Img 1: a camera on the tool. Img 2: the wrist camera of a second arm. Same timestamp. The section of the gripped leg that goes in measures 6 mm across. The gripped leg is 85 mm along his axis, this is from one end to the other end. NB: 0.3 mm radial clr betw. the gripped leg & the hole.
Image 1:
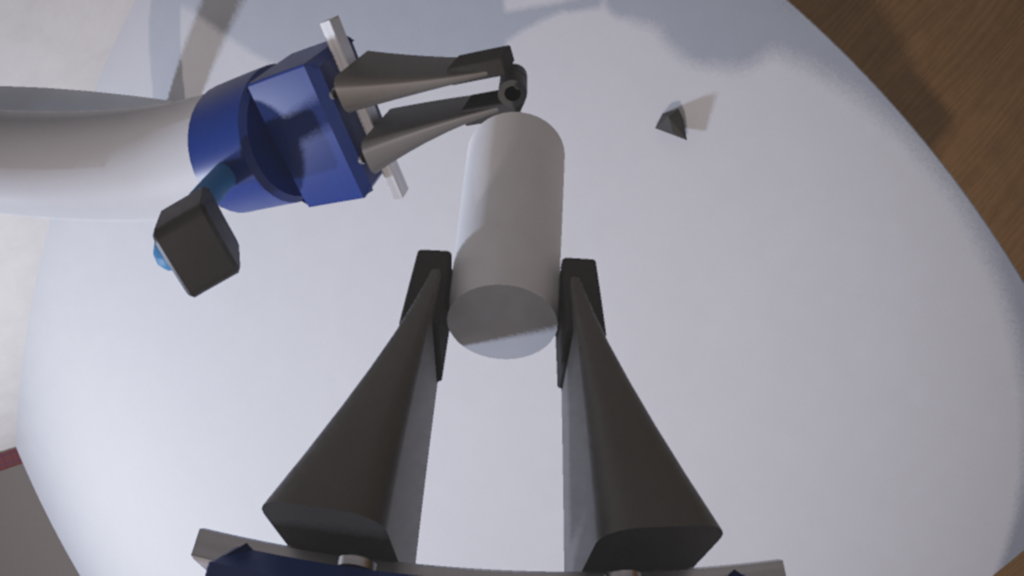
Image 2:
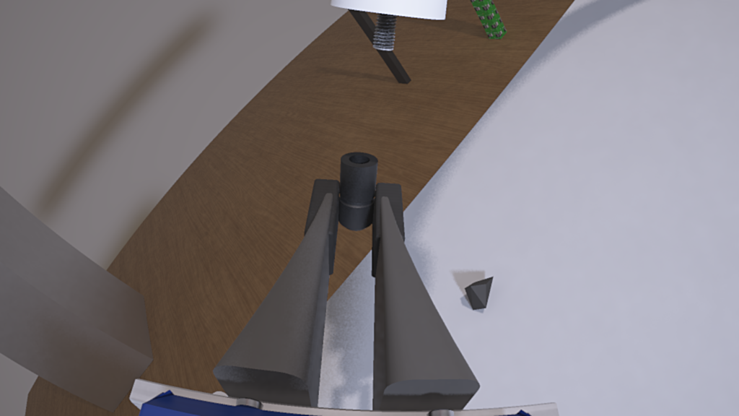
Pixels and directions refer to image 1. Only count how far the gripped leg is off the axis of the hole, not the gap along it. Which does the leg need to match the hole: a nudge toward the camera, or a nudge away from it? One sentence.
It needs a nudge toward the camera.
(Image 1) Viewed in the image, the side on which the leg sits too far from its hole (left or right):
Right
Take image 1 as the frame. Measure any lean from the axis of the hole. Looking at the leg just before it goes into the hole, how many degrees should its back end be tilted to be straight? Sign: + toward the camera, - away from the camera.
+2.8°
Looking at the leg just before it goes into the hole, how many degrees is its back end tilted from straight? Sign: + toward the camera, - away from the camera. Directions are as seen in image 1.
-2.8°
